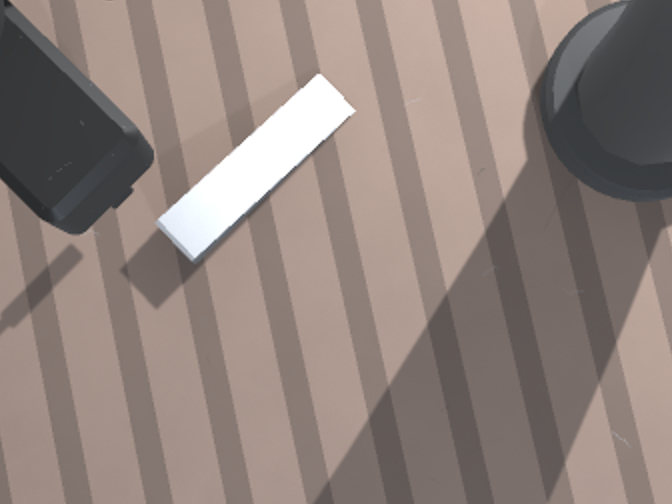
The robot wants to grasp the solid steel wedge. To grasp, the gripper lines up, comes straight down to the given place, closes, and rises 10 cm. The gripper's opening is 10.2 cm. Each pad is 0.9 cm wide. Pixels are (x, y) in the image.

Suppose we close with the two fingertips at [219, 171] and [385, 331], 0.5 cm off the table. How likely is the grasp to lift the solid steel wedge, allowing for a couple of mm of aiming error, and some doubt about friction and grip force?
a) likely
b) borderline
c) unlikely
b
